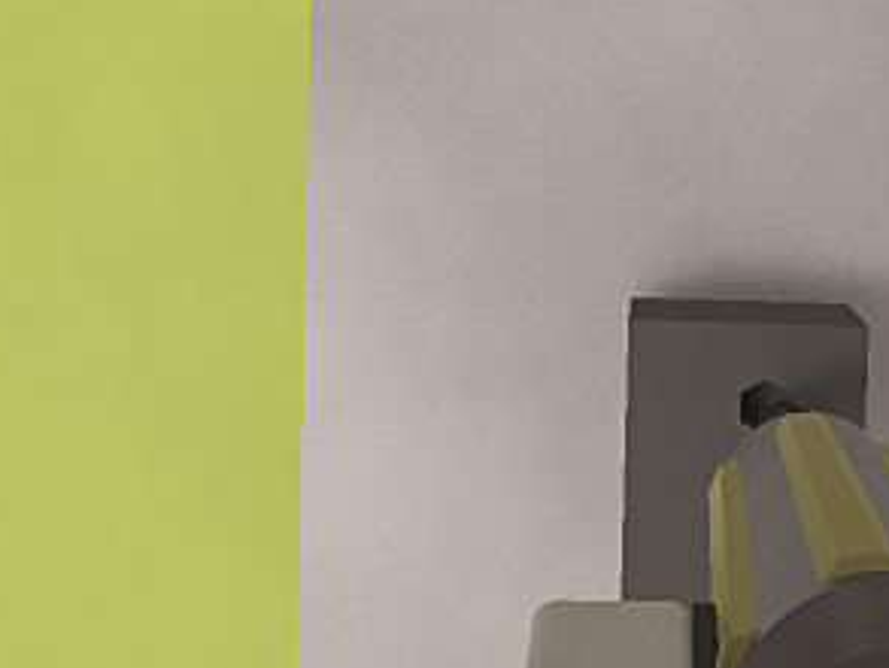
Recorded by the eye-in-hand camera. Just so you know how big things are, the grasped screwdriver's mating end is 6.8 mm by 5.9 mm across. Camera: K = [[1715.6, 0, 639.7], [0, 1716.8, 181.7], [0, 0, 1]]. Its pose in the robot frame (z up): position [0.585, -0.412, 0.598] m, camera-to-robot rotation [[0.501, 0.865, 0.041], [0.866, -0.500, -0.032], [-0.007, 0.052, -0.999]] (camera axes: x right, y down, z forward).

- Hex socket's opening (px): (764, 407)
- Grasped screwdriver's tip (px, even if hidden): (782, 425)
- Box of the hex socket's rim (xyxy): [739, 380, 790, 434]
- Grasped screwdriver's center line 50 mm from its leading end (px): (806, 498)
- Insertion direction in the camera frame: [0.01, -0.05, 1.00]
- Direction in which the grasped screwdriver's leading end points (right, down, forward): [0.04, 0.00, 1.00]
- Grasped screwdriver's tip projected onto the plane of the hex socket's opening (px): (778, 416)
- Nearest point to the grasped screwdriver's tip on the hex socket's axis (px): (768, 416)
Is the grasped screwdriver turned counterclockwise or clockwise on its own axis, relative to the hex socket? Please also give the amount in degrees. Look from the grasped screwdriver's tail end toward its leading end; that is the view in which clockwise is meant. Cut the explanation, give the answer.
Counterclockwise, 1.4°
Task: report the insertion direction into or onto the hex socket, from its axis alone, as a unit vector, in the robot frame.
[0.00, 0.00, -1.00]
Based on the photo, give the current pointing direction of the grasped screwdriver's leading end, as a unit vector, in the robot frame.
[0.06, 0.00, -1.00]
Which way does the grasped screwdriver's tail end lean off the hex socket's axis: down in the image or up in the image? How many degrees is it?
Up, 3.2°
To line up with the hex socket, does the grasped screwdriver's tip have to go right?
No
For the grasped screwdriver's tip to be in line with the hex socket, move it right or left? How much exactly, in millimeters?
Left, 2 mm
